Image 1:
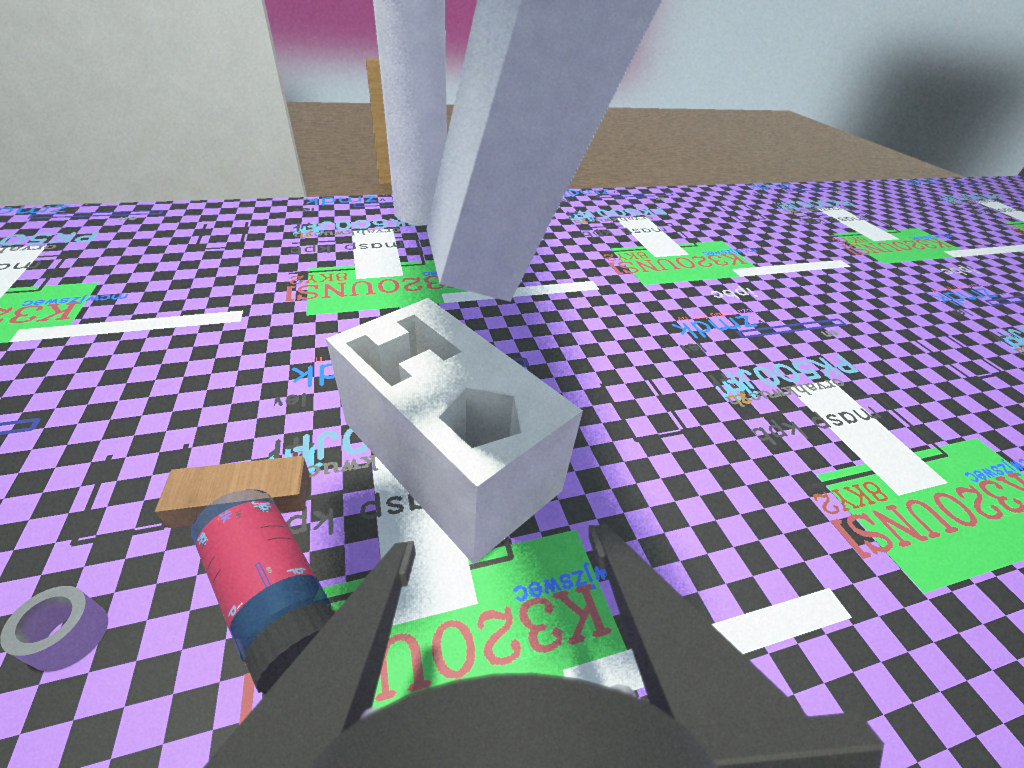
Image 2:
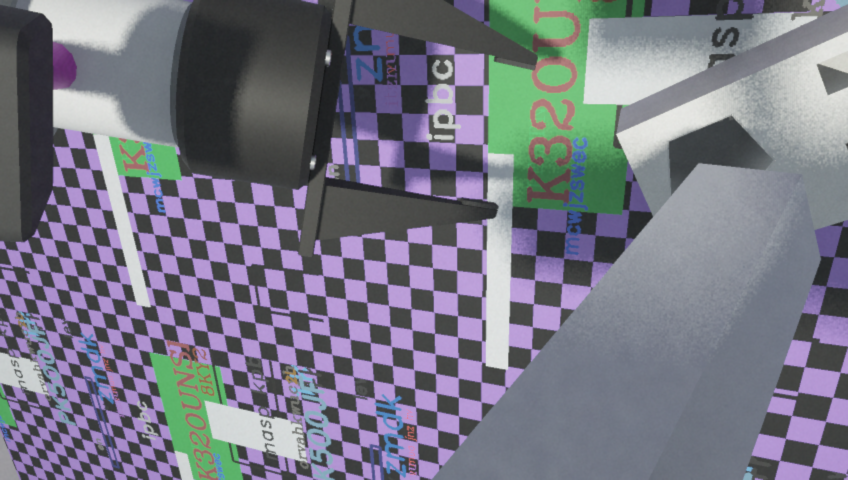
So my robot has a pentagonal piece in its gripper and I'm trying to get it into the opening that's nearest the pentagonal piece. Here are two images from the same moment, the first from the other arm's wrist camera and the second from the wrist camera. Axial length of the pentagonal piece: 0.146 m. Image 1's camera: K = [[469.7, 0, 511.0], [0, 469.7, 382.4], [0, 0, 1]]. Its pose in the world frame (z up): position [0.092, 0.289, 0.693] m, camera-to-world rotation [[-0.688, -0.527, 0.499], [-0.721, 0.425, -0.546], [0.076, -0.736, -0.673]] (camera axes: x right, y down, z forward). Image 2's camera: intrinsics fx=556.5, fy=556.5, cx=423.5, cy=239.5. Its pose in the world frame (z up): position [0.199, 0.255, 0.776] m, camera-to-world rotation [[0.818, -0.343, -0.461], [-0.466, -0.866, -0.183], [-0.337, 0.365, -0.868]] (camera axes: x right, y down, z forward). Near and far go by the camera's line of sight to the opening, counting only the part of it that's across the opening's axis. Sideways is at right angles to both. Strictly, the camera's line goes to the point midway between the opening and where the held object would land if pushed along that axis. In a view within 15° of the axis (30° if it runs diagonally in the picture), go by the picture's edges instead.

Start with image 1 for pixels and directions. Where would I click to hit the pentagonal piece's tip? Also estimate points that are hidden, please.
(478, 259)

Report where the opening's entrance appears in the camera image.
(482, 414)

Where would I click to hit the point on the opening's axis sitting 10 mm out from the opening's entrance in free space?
(483, 398)

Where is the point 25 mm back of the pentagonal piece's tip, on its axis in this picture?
(500, 200)

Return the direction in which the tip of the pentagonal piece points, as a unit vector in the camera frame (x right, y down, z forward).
[-0.31, 0.48, 0.82]

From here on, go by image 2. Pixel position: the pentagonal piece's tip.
(741, 222)

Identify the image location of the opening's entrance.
(714, 166)

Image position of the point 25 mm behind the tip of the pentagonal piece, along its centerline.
(714, 267)

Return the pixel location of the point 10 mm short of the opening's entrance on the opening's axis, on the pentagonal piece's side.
(717, 172)

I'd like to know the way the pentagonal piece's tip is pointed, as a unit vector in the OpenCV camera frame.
[0.62, -0.45, 0.64]

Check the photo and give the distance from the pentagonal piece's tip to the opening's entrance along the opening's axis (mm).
79.8

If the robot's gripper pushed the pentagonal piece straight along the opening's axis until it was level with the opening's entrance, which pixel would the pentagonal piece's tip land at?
(709, 153)

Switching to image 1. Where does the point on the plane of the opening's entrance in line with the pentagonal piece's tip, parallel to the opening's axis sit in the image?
(473, 420)

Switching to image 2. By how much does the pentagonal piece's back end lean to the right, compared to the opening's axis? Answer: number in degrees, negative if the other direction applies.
-22

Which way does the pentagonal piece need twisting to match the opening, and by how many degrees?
Counterclockwise, 25°

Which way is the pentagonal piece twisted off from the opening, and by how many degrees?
Clockwise, 25°

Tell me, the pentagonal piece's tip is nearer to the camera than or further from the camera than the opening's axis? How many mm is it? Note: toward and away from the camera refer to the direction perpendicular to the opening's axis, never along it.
5.5 mm nearer

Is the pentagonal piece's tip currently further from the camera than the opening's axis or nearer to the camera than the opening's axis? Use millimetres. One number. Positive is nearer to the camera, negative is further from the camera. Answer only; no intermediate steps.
5.5

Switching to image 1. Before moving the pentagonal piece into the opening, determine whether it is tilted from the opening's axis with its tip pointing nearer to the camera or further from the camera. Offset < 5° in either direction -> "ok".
further

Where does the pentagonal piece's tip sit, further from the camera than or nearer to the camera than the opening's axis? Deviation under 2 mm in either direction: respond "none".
nearer

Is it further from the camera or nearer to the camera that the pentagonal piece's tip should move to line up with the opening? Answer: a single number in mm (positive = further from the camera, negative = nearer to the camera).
3.8
